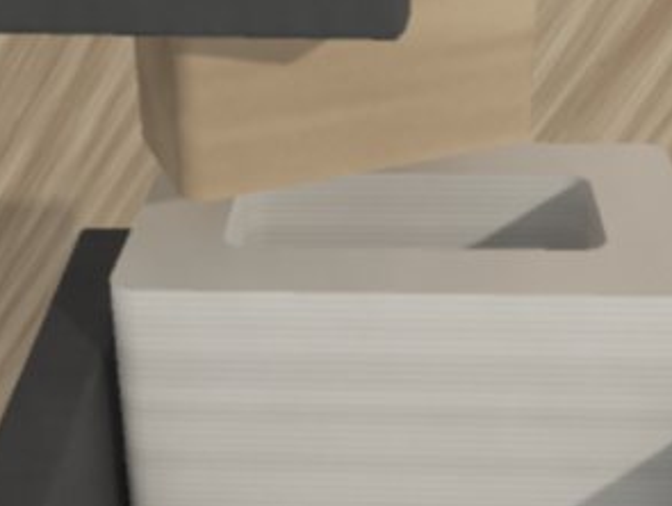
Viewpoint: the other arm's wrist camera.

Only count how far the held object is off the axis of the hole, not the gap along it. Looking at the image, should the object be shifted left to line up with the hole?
No
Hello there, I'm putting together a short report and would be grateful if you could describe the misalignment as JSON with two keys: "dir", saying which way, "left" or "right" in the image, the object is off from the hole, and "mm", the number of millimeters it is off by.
{"dir": "left", "mm": 5.9}
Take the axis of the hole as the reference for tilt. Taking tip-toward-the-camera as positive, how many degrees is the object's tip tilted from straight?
-5 degrees
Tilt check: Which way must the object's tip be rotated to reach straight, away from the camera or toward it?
The tip must be rotated 5° toward the camera.
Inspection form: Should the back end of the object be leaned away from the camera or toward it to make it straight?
The back end should be leaned 5° away from the camera.
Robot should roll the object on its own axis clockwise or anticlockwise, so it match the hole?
clockwise
